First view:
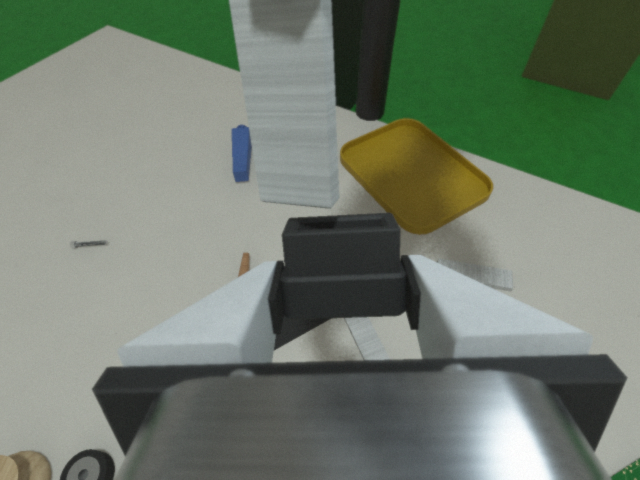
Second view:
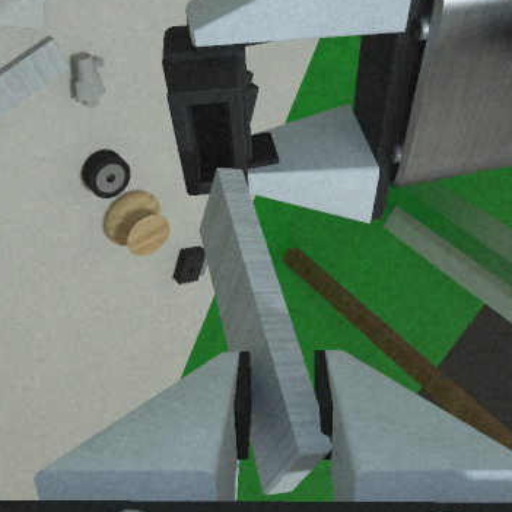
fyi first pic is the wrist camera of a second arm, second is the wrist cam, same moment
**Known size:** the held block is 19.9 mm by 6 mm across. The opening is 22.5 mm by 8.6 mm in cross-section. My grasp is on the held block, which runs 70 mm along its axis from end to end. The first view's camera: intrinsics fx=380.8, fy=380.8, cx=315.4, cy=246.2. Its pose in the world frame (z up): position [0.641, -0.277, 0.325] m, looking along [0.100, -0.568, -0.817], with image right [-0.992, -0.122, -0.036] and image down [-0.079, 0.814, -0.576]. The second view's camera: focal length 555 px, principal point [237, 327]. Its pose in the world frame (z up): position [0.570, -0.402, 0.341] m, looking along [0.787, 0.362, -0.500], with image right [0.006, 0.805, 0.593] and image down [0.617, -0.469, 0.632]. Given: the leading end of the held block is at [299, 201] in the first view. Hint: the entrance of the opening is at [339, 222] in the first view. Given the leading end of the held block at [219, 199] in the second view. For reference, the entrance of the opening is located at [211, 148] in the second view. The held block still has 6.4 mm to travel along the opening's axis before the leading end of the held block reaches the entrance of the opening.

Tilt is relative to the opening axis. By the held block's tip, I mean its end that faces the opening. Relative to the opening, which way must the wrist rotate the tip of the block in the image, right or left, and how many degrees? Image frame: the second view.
Right, 10 degrees

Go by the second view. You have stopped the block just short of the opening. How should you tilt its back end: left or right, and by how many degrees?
Left, 10°

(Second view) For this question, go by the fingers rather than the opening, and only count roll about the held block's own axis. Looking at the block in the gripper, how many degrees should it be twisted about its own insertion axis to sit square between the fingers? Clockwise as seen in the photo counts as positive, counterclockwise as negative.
-20°

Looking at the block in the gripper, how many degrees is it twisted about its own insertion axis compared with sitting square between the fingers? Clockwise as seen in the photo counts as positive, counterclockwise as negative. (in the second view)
20°

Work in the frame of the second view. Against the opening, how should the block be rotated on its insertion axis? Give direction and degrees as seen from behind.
Anticlockwise 20°

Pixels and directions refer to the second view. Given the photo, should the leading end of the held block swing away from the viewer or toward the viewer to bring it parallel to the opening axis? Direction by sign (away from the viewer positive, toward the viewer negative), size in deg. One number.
-1

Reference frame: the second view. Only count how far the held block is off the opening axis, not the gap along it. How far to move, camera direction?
10.1 mm toward the camera.
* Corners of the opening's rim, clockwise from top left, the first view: [299, 220], [380, 216], [384, 225], [296, 229]
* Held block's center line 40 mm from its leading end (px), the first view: [282, 24]
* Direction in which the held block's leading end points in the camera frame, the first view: [0.07, 0.86, 0.50]
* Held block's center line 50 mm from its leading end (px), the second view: [269, 378]
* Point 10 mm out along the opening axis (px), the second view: [211, 178]
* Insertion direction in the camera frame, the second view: [-0.03, -0.85, 0.53]
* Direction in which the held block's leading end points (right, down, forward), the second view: [-0.21, -0.82, 0.53]
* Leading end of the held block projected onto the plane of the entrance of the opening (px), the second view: [218, 180]
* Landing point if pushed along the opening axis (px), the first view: [301, 225]

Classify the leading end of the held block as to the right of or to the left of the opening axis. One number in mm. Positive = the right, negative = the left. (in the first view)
-10.2
